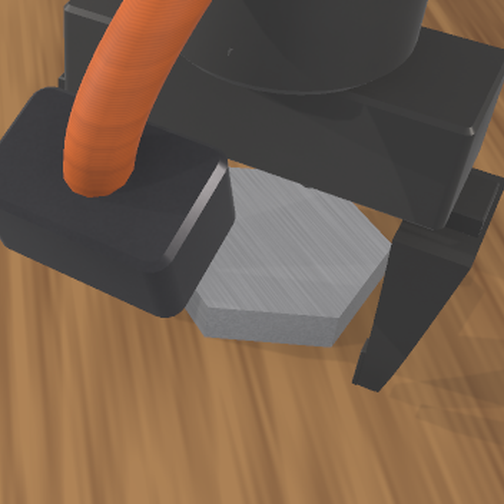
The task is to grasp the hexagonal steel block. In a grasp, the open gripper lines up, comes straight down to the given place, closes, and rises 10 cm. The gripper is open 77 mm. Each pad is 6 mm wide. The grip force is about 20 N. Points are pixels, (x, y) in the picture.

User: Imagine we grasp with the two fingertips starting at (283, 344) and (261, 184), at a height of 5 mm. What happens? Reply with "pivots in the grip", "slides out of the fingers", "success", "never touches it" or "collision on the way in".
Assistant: success
